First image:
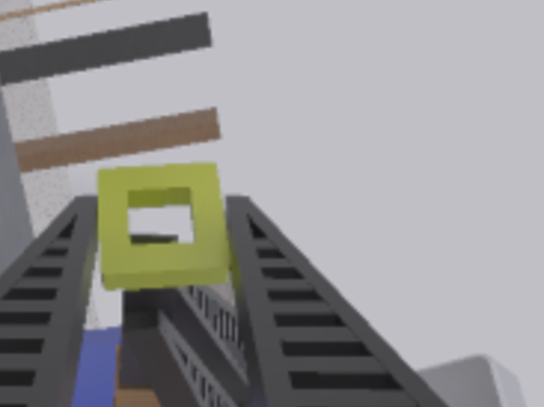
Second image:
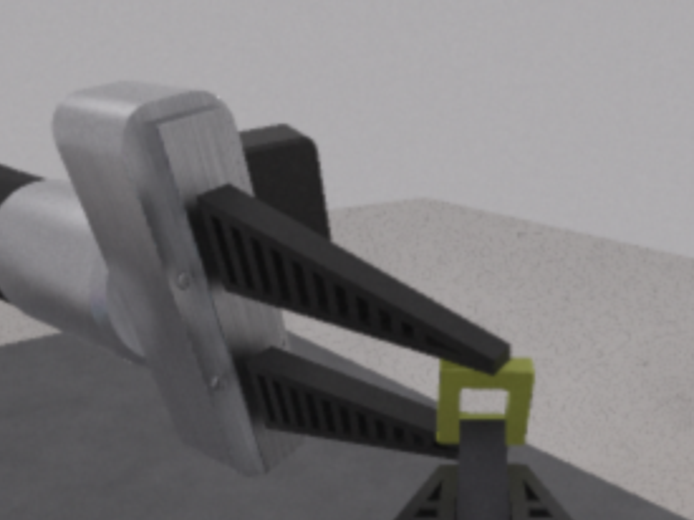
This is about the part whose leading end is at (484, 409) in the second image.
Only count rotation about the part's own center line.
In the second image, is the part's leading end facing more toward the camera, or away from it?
toward
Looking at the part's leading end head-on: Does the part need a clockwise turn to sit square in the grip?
no
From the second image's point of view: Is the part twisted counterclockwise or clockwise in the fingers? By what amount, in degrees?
4° clockwise
